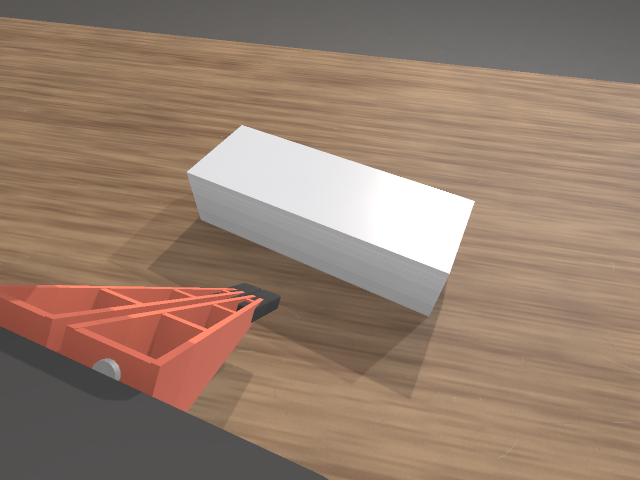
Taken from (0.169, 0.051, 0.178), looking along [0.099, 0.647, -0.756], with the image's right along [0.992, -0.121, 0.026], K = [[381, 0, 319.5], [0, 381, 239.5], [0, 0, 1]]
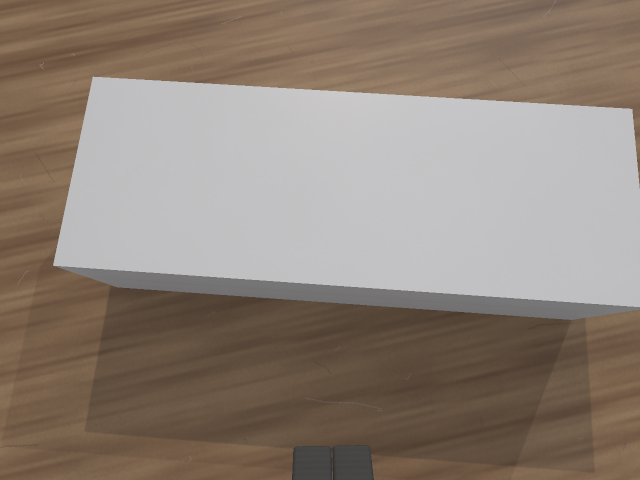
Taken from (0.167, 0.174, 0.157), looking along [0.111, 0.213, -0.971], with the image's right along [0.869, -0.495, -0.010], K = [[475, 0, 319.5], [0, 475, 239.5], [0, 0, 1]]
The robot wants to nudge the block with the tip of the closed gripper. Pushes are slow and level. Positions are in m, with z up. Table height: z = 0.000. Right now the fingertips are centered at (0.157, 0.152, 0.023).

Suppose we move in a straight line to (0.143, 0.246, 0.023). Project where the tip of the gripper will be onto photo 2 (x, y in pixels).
(134, 185)

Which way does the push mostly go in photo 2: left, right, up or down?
up

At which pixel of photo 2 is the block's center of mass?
(349, 206)

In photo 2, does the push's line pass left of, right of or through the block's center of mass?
Left of it

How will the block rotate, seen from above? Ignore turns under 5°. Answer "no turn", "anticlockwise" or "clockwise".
clockwise
